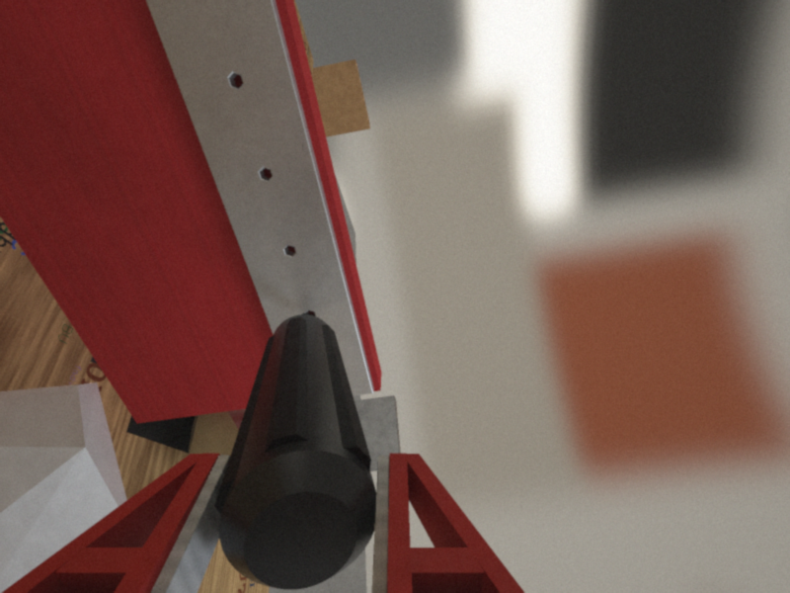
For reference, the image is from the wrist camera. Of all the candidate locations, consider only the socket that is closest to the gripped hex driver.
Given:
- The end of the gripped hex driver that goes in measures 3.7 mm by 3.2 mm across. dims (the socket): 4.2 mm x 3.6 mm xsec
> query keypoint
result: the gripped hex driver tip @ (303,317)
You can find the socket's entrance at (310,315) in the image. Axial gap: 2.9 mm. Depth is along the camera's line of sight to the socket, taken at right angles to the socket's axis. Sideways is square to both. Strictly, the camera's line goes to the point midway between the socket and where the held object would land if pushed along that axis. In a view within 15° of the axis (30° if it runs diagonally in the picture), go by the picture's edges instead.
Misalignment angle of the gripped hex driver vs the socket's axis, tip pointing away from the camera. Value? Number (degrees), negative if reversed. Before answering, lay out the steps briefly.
Tip at (303,317)
50 mm back along its center line: (303,362)
If it were straight, that would be at (263,413)
The difference has a component of 51.9 px toward the camera
At about 2.96 px/mm, that's 51.9 / 2.96 = 17.5 mm
Its back end leans asin(17.5 / 50) = 20° that way, so its tip points away from the camera
Answer: +20
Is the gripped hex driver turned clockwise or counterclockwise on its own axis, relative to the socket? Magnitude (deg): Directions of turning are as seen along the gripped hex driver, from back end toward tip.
Can't tell exactly from this view: somewhere between 20 degrees clockwise and 9 degrees counterclockwise. I'd look again from closer, or from another side.
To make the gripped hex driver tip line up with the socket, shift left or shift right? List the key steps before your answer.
Tip at (303,317), socket at (310,315)
Gap along the axis ≈ 2.9 mm
Pushed straight in, it lands at (305,313)
Its miss has a component of 5.0 px left
Scale that way ≈ 2.62 px/mm
Offset = 5.0 / 2.62 = 1.9 mm
Answer: Right
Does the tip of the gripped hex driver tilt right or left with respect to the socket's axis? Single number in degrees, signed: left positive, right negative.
+5
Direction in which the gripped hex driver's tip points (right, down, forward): [-0.23, -0.18, 0.96]
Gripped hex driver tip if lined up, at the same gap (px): (308,319)
